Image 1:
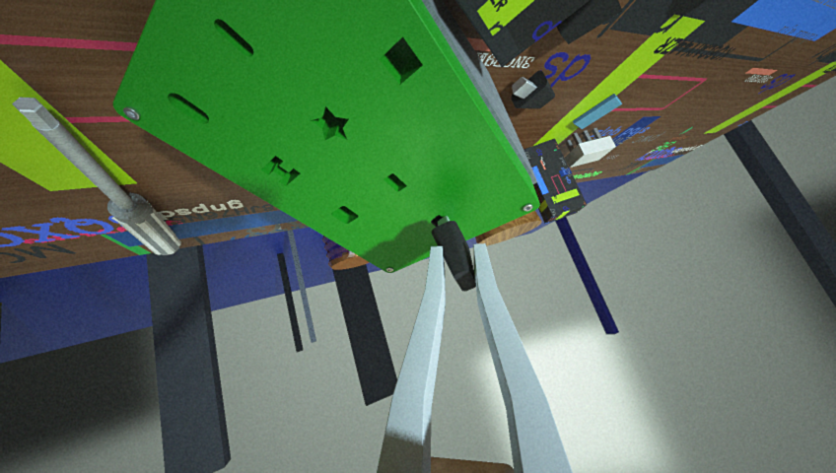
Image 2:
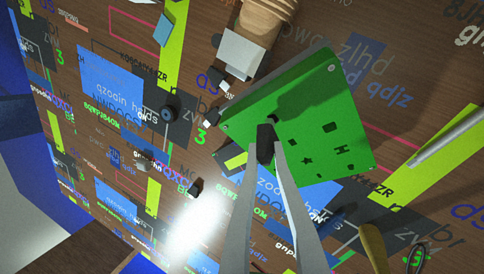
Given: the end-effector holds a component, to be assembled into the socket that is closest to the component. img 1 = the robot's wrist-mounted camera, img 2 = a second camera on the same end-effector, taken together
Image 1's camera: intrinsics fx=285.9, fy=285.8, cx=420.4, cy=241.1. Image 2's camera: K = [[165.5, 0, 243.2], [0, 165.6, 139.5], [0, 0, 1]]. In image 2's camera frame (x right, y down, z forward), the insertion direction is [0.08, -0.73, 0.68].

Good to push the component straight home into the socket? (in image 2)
No. Tilt the component's back end 11 degrees to the right and 8 degrees toward the viewer, pivoting on its tip. Twist it 14 degrees anticlockwise, as seen from its back end. Move the component 2.4 mm to the right and 1.1 mm toward the viewer. Then slide it straight in.
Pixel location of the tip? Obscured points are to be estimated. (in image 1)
[445, 224]
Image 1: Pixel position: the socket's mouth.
[440, 223]
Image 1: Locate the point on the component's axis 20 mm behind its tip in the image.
[454, 251]
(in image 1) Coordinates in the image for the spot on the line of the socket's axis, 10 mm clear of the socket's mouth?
[441, 238]
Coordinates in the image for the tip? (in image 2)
[270, 121]
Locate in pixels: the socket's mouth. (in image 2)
[273, 118]
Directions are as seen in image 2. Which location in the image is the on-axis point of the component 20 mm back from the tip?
[266, 141]
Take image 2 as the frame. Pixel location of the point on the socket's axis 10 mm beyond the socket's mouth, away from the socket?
[274, 126]
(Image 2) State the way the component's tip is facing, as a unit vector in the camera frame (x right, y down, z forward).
[0.24, -0.81, 0.54]
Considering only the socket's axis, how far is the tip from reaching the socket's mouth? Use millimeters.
2.0 mm
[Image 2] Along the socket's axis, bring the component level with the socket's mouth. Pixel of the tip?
[270, 120]
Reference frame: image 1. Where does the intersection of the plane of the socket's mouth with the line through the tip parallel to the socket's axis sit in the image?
[444, 221]
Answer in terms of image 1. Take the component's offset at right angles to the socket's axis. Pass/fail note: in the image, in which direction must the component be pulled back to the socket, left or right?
Left
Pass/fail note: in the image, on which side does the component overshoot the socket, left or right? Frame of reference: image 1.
Right
